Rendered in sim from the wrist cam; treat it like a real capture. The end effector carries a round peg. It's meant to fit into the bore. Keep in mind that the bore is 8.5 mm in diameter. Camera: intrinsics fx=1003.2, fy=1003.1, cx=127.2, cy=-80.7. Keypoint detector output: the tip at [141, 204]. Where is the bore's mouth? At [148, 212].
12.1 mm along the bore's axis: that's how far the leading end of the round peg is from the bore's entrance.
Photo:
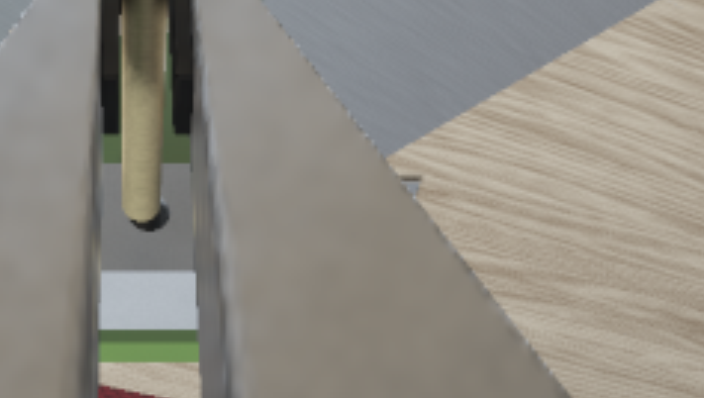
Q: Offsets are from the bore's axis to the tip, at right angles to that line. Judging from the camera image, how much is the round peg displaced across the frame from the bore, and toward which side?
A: 1.5 mm toward the left
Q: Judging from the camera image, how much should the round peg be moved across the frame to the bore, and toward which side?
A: 1.5 mm toward the right
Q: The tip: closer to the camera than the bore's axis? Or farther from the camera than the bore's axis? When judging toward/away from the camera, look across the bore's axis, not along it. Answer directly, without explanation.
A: closer
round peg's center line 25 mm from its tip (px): [142, 122]
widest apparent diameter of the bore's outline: 42 px
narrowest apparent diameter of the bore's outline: 37 px
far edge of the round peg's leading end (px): [141, 187]
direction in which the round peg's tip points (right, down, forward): [0.00, 0.75, 0.66]
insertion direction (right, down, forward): [0.00, 0.75, 0.66]
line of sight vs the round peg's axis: 33 degrees
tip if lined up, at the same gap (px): [149, 177]
